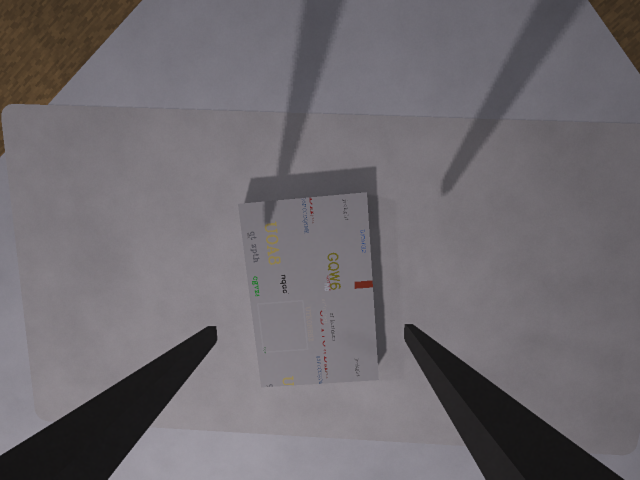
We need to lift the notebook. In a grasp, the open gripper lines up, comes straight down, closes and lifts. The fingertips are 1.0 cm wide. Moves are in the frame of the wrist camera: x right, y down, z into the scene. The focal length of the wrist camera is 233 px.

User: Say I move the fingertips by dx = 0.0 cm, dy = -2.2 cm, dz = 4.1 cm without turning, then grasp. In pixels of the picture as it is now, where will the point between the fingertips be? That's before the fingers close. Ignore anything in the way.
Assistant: (311, 277)

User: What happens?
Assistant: It's held firmly, and lifts cleanly.
